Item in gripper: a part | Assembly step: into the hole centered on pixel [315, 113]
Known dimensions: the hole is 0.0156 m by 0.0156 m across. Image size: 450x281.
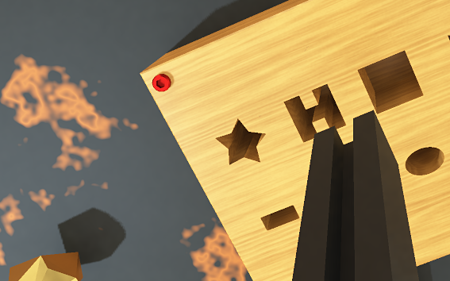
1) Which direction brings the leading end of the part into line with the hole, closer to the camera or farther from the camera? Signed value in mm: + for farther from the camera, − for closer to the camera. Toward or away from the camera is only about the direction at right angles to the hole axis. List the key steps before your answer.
Tip at (356, 148), hole at (315, 113)
Gap along the axis ≈ 48.8 mm
Pushed straight in, it lands at (356, 87)
Its miss has a component of 30.1 px closer to the camera
Scale that way ≈ 2.91 px/mm
Offset = 30.1 / 2.91 = 10.3 mm
Answer: 10.3
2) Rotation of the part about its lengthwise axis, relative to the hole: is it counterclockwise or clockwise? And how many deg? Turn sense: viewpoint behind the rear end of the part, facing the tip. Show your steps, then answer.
Across its tip, its midline runs from (327, 160) to (386, 136)
Matched to the hole, that would run from (327, 160) to (386, 136)
So it's rolled about 0°
Answer: 0 degrees
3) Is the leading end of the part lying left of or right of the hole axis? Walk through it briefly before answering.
Tip at (356, 148), hole at (315, 113)
Gap along the axis ≈ 48.8 mm
Pushed straight in, it lands at (356, 87)
Its miss has a component of 38.3 px right
Scale that way ≈ 3.07 px/mm
Offset = 38.3 / 3.07 = 12.5 mm
Answer: Right
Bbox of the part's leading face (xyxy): [317, 109, 395, 186]
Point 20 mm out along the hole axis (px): (310, 137)
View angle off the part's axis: 25 degrees
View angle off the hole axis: 20 degrees
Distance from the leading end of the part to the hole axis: 16.2 mm
